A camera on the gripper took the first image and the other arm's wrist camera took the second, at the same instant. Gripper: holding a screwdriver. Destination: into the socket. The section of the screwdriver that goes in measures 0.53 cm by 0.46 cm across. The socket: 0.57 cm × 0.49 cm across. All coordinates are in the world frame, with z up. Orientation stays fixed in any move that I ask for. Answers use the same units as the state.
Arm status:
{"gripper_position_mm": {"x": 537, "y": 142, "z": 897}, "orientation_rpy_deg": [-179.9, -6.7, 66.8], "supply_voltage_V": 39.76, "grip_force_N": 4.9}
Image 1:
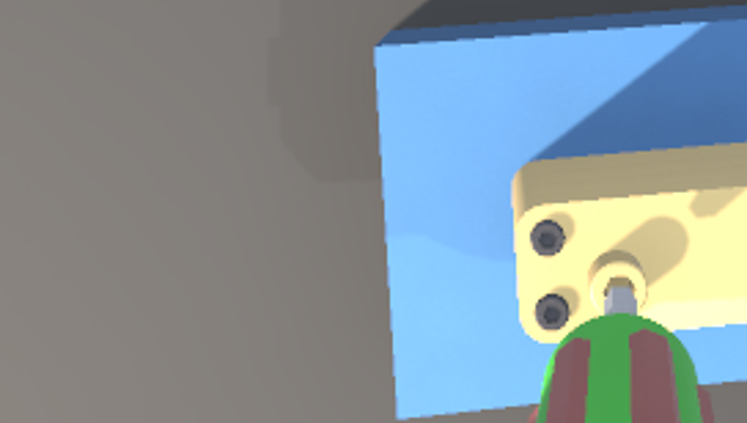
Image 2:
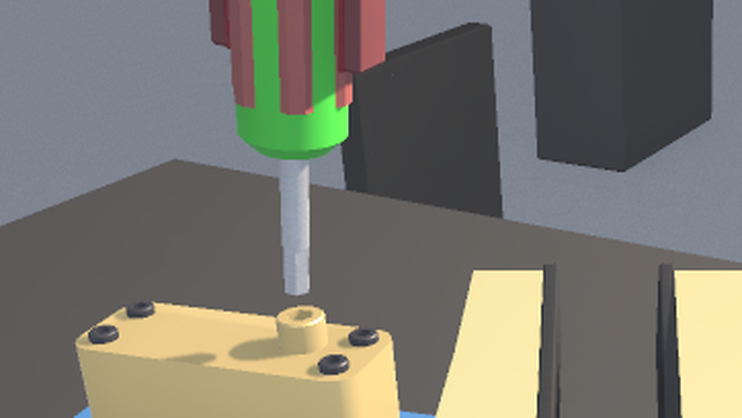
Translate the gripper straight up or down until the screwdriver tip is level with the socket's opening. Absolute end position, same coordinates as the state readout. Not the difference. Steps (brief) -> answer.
Now at {"x": 537, "y": 142, "z": 897}
Move by {"x": 0, "y": 0, "z": -6}
x: 537 + 0 = 537
y: 142 + 0 = 142
z: 897 - 6 = 891
=> {"x": 537, "y": 142, "z": 891}
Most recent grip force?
4.9 N
